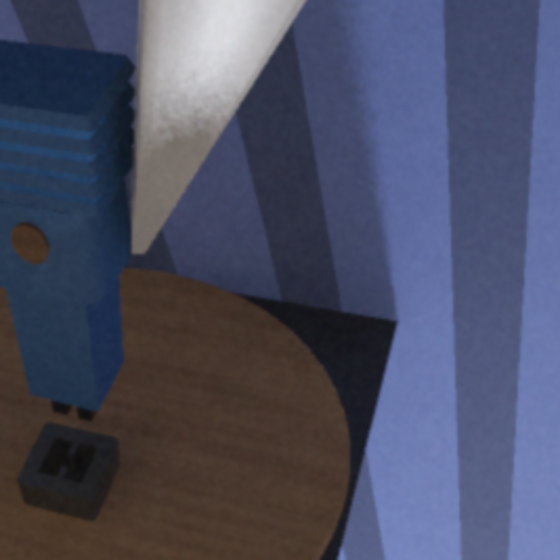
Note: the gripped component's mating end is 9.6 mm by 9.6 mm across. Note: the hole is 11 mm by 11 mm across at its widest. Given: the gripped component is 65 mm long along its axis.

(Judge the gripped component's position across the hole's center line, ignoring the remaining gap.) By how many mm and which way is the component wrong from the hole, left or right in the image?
5 mm right
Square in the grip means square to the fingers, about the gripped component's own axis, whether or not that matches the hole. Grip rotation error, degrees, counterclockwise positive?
-22.0°
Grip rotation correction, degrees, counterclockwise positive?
+22.0°
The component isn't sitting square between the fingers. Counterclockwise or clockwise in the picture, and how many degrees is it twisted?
Clockwise, 22.0°
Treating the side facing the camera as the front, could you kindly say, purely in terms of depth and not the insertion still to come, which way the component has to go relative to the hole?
Toward the front
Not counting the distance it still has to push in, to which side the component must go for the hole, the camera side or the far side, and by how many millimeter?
To the camera side, 8 mm.
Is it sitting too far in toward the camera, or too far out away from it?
Too far out away from it
